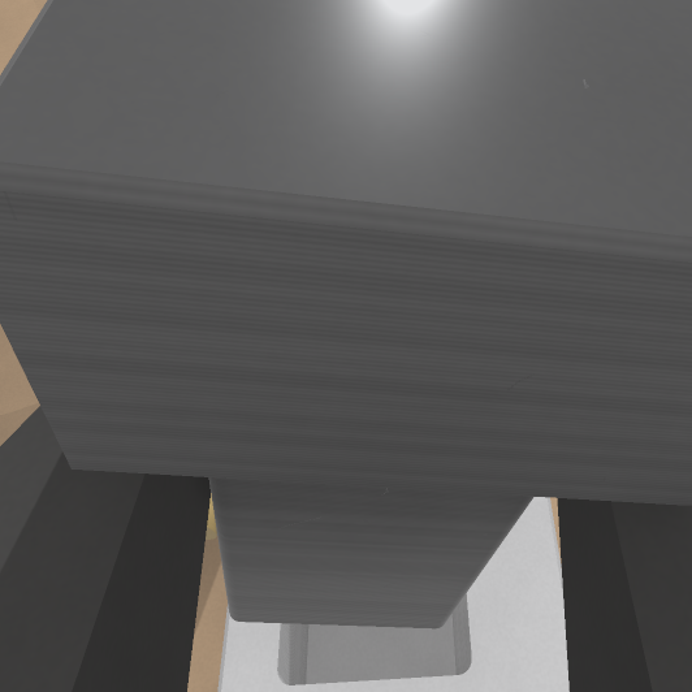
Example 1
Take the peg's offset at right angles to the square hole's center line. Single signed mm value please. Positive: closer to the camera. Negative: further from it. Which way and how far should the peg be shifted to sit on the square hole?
3.1
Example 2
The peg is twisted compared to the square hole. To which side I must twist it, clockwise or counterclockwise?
Counterclockwise
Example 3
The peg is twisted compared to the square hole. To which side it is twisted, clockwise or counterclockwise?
Clockwise
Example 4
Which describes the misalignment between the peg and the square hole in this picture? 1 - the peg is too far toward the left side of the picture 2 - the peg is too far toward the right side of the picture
1
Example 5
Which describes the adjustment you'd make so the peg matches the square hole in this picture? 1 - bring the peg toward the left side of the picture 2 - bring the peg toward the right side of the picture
2
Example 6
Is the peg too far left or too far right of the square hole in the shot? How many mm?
Left, 3.9 mm
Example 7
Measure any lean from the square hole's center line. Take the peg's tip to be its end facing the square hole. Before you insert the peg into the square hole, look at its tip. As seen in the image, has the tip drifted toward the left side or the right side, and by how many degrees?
The left side, 8 degrees
